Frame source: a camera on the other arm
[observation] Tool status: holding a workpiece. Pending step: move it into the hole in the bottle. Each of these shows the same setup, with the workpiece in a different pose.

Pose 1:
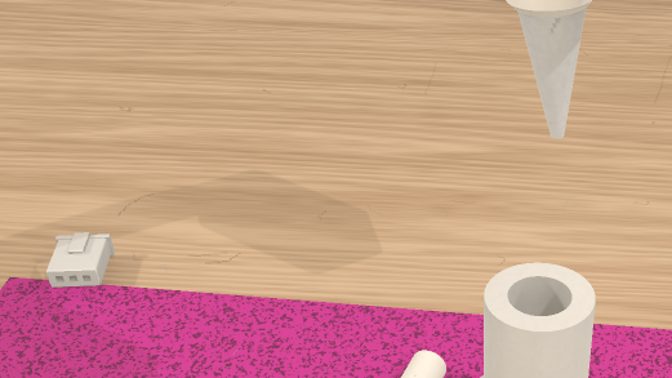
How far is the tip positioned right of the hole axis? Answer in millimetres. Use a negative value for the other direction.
1.2
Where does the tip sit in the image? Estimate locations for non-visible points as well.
(557, 135)
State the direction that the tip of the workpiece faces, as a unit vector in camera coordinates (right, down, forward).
[0.06, 0.78, 0.62]
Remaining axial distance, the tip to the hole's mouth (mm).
21.3 mm

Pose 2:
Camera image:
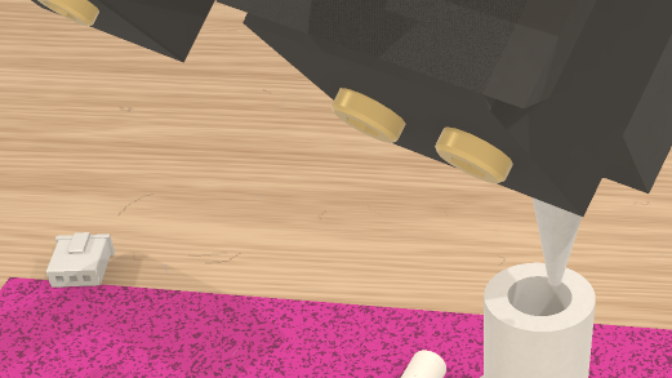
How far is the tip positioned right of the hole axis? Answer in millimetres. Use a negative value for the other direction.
1.9
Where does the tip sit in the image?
(554, 281)
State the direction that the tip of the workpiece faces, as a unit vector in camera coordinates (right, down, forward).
[-0.03, 0.74, 0.67]
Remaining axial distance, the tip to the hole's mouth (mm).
5.3 mm

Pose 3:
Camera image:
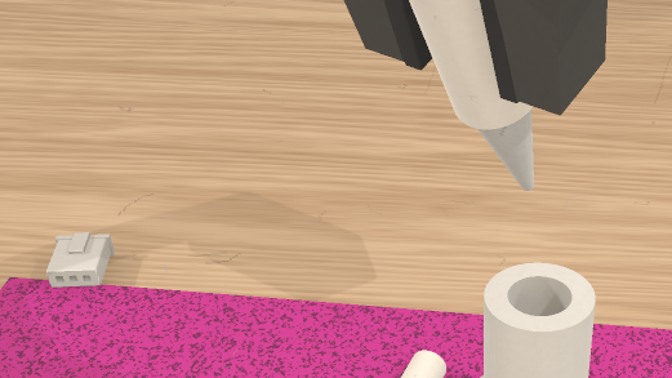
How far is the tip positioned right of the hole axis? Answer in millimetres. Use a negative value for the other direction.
-2.2
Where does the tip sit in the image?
(528, 186)
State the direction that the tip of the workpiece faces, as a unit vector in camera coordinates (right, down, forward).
[0.22, 0.47, 0.85]
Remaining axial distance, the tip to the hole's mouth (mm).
12.0 mm

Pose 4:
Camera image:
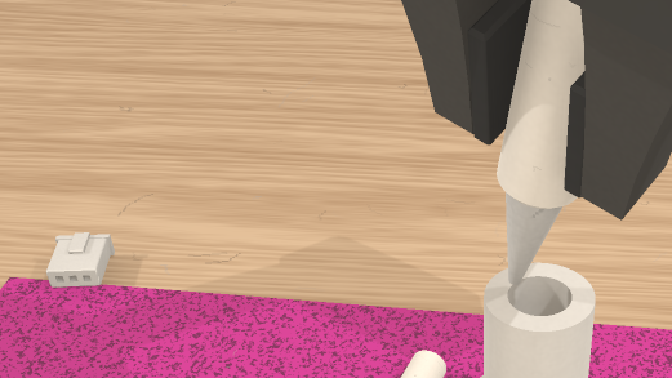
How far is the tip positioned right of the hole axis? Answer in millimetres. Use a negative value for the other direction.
-3.5
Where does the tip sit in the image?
(514, 280)
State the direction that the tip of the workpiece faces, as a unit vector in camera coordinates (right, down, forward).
[-0.18, 0.65, 0.74]
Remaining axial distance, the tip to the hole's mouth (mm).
1.2 mm

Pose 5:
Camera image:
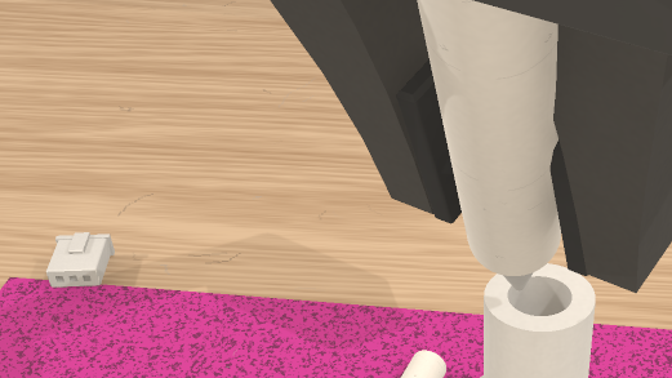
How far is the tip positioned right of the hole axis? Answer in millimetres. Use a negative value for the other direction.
-2.8
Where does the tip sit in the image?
(519, 284)
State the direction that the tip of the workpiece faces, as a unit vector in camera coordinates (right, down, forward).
[0.02, 0.26, 0.97]
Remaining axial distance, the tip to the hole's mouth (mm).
5.1 mm

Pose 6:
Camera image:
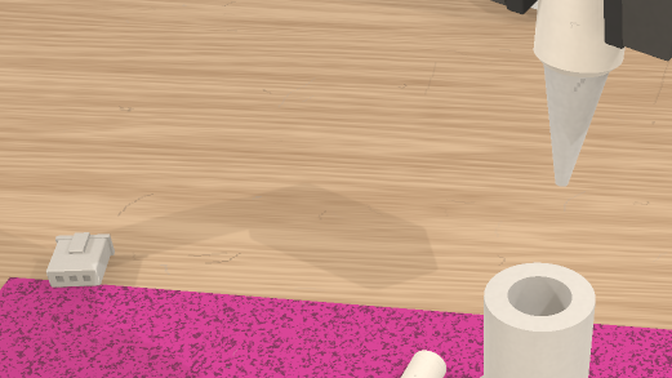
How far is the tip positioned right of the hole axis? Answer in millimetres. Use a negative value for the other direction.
2.0
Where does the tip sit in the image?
(561, 183)
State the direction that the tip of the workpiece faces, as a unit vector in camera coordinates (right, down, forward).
[-0.09, 0.76, 0.65]
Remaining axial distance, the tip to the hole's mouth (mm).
15.1 mm

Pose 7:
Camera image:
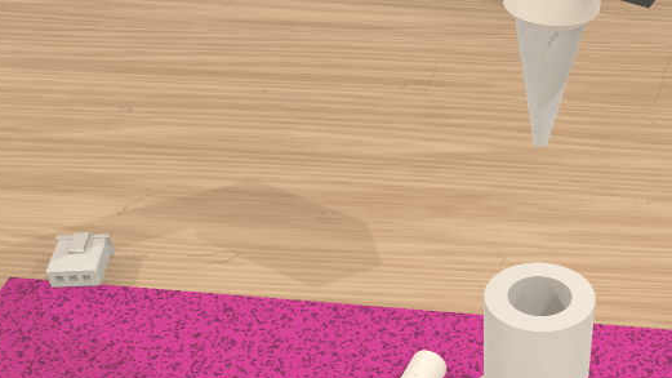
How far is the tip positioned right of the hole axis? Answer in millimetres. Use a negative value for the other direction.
-0.8
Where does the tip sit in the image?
(540, 143)
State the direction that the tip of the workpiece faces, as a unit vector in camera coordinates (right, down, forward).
[-0.06, 0.73, 0.69]
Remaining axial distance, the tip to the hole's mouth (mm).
22.4 mm
